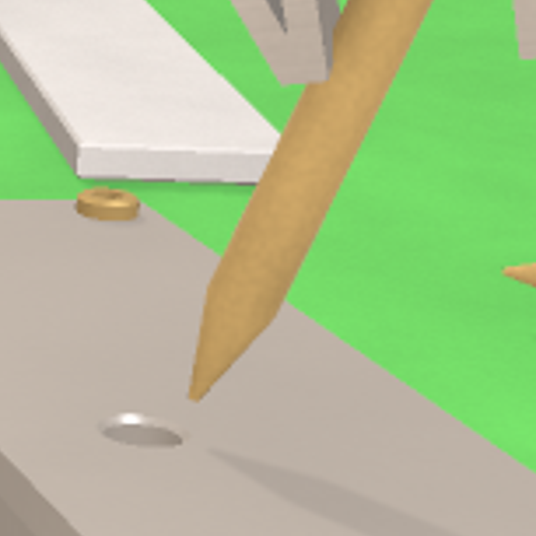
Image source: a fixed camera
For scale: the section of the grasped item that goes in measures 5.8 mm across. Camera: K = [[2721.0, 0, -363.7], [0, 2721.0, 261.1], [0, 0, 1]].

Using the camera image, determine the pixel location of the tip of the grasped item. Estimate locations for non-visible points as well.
[192, 399]
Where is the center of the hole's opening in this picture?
[143, 431]
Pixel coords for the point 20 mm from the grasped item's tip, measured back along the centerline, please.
[305, 171]
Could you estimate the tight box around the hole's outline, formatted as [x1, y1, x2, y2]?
[103, 417, 183, 444]
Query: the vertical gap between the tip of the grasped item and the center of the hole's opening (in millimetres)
3.0 mm
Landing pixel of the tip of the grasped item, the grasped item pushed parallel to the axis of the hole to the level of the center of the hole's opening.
[189, 435]
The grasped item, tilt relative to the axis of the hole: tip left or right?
Left
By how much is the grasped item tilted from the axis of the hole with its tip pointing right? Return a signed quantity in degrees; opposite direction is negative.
-20
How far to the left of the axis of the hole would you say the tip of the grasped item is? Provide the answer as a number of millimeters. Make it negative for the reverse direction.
-3.6
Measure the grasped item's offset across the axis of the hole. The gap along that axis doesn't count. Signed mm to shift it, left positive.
3.6 mm
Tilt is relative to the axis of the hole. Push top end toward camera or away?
toward
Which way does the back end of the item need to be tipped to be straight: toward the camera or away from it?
The back end needs to be tipped toward the camera.
